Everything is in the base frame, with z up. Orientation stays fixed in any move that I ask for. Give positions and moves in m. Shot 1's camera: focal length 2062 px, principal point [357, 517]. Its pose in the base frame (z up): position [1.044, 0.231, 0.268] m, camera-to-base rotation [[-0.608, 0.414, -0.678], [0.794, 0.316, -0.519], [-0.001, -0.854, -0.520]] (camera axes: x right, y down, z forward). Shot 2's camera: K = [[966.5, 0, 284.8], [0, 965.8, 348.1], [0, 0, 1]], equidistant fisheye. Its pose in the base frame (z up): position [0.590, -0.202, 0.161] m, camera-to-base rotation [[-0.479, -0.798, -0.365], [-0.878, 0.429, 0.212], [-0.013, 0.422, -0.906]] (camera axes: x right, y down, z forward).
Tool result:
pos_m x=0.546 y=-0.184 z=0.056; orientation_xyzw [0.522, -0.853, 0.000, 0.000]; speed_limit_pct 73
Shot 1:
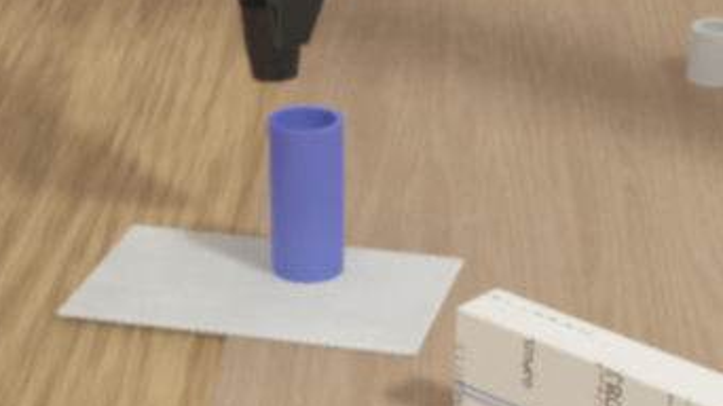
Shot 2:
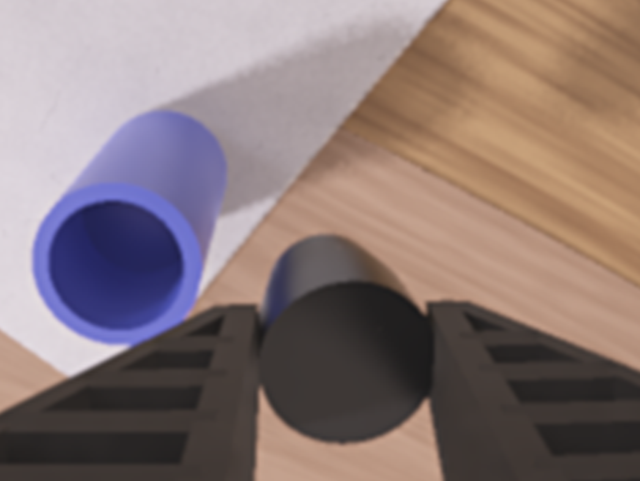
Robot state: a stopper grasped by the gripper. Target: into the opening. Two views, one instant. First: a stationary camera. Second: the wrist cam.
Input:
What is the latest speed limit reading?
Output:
73%
